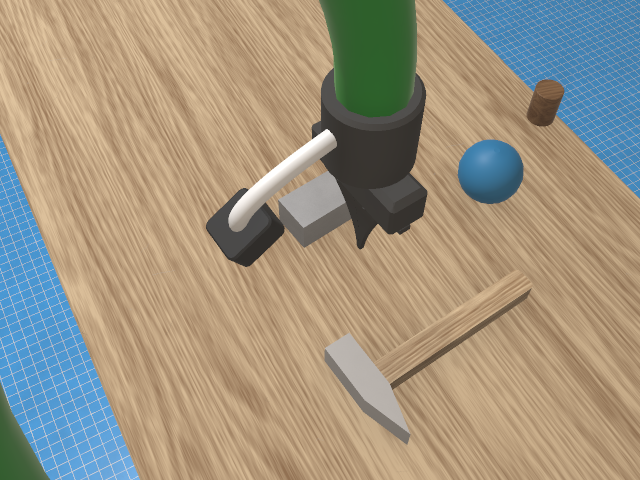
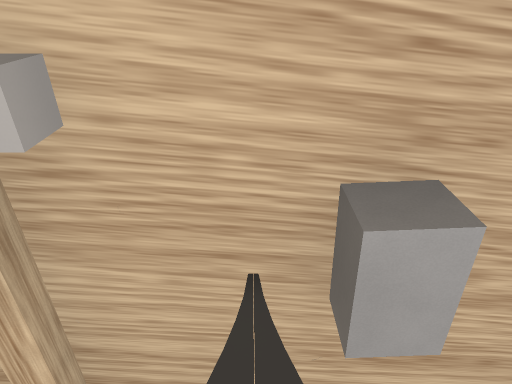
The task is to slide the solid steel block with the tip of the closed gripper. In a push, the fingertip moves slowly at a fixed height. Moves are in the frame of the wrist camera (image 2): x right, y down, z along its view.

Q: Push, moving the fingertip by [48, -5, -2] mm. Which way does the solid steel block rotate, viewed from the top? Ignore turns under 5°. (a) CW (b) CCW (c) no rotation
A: c

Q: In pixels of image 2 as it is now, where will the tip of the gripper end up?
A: [371, 265]

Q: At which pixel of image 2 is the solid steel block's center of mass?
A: [391, 270]

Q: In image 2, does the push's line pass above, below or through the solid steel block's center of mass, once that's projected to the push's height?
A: Through it

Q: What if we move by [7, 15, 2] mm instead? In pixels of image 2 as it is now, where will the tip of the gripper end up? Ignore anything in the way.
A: [269, 312]

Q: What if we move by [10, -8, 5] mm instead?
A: [277, 254]

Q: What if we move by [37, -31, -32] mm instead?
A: [368, 202]

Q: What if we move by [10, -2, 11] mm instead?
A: [276, 266]
